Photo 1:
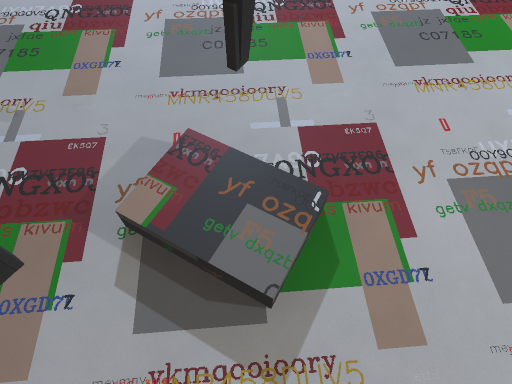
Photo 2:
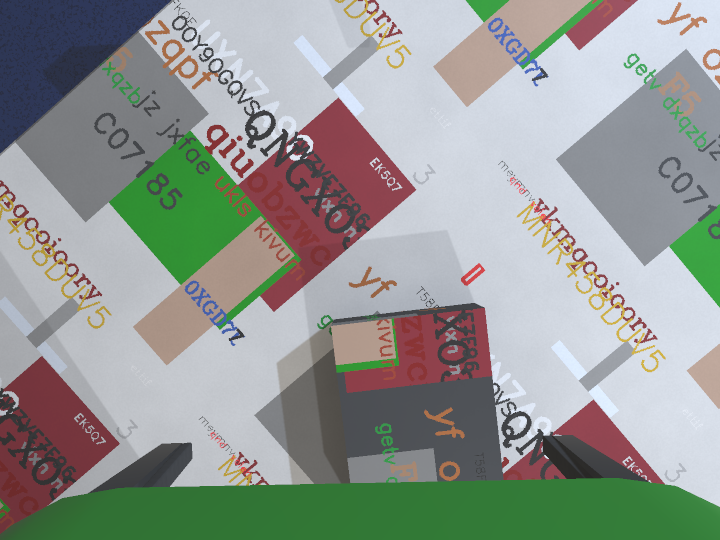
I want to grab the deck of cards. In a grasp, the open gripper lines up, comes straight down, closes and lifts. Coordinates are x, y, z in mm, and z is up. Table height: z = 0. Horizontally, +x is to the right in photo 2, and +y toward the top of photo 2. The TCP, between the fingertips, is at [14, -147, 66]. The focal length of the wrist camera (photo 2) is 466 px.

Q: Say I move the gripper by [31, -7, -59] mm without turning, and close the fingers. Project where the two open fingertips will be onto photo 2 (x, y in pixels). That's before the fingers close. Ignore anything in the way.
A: [323, 404] and [561, 399]

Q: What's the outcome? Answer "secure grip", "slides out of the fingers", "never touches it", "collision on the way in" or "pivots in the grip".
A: secure grip
